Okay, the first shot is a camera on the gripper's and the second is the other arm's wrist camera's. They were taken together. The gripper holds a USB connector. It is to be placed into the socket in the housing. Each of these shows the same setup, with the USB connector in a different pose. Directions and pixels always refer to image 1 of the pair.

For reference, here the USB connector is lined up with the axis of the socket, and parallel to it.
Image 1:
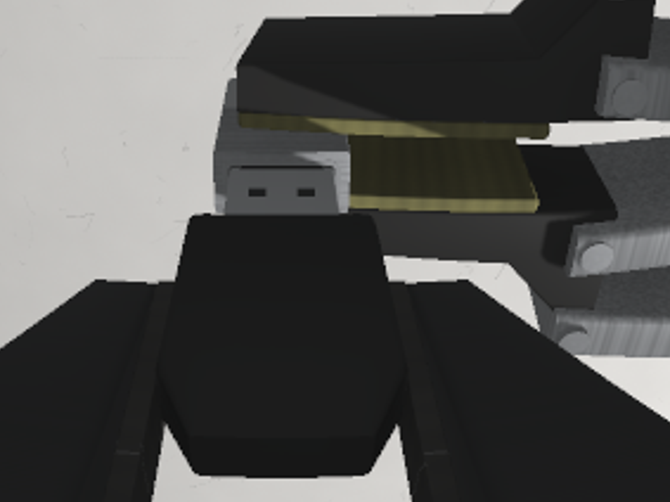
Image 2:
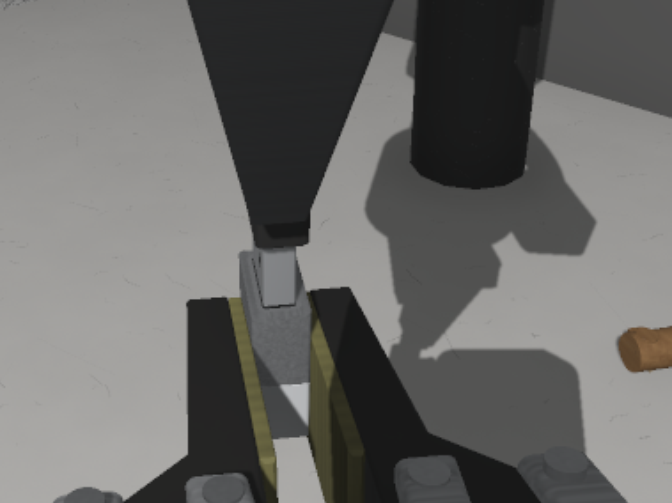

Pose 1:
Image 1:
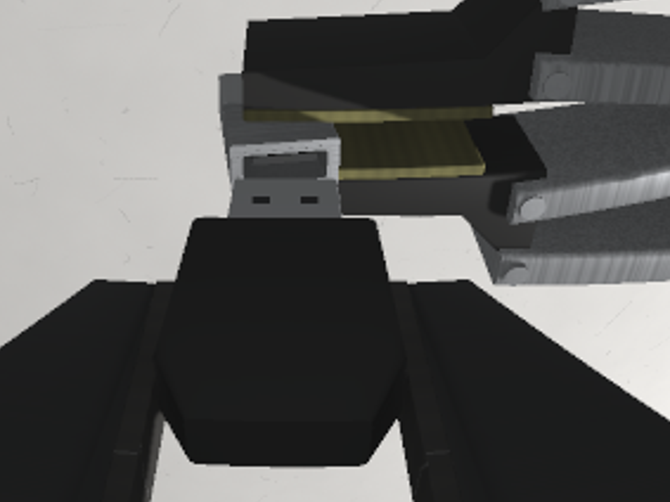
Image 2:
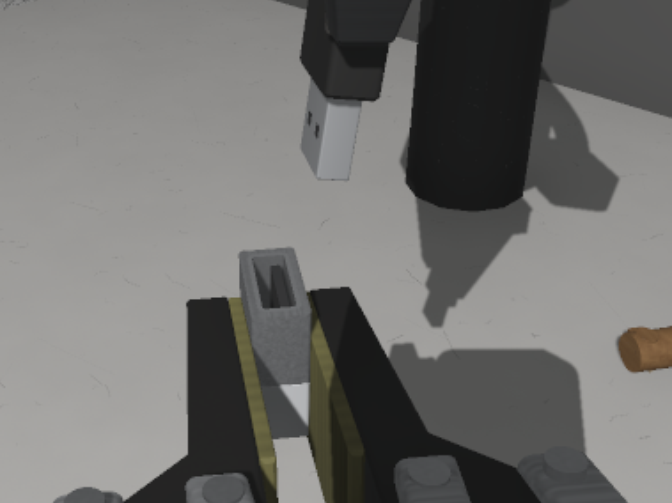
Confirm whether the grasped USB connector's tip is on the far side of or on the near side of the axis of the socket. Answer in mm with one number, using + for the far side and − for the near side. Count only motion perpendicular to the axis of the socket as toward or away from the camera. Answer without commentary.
-7.8
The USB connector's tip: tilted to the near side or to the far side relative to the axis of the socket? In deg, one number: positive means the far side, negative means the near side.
11

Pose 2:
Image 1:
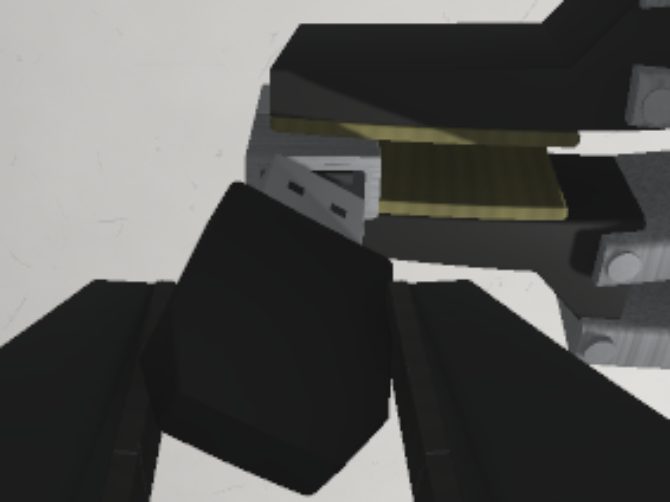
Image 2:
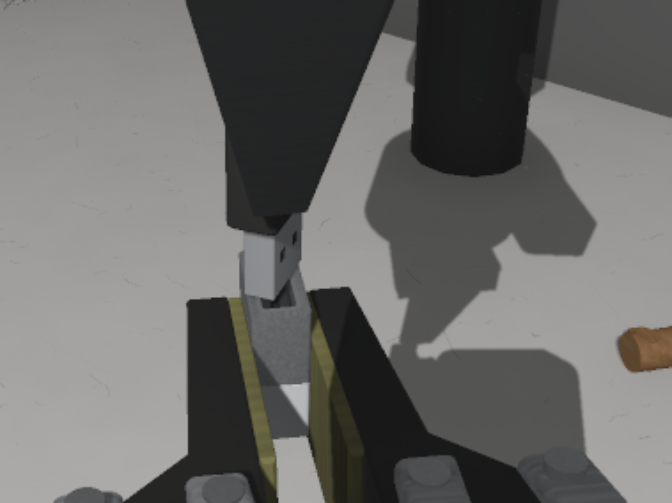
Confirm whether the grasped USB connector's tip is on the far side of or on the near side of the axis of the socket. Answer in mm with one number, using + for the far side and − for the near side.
0.0
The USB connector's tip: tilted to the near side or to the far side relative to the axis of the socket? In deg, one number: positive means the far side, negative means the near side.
1

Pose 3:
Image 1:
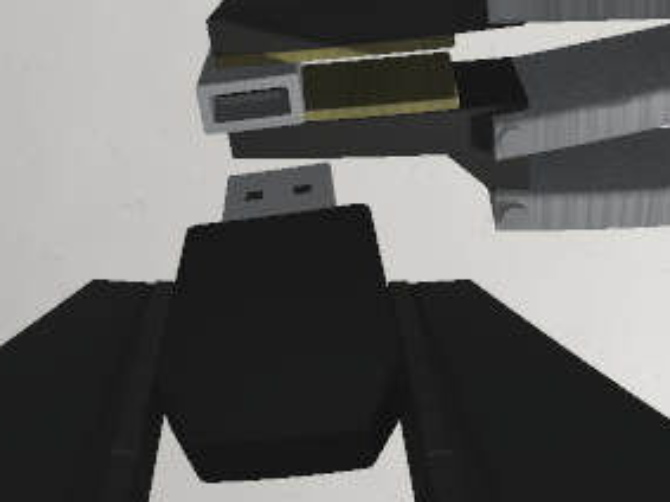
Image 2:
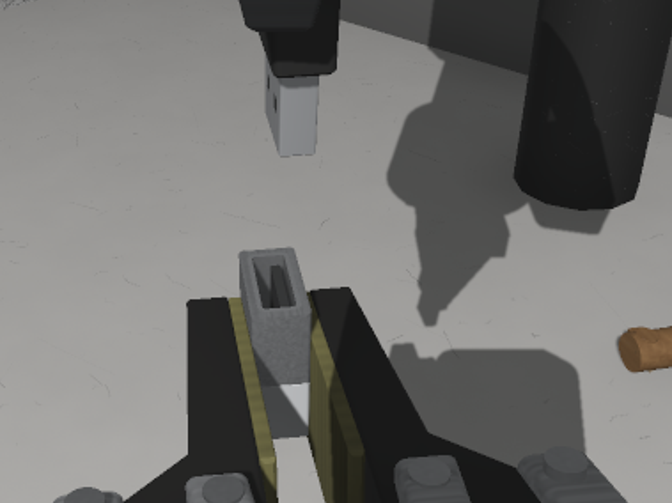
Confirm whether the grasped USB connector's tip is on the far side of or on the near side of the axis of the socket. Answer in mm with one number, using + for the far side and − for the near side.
-2.5
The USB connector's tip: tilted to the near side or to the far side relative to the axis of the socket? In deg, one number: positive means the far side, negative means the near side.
1
